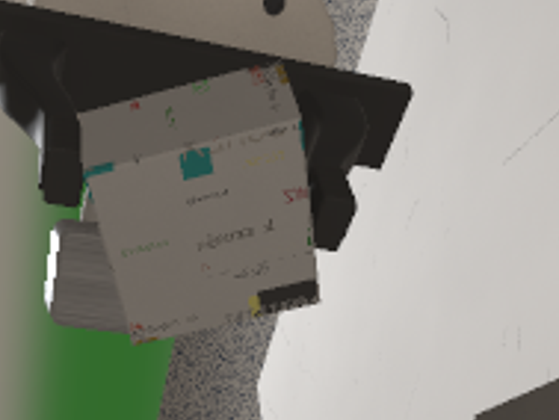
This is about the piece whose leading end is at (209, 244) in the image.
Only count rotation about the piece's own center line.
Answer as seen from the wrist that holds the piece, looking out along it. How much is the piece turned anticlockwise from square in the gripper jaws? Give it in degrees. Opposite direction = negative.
-26
